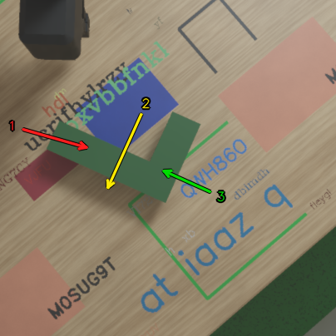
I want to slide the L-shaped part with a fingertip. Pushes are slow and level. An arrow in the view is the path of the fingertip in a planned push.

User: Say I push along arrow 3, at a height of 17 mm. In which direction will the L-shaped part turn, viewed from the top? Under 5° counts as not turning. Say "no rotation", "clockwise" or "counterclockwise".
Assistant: no rotation
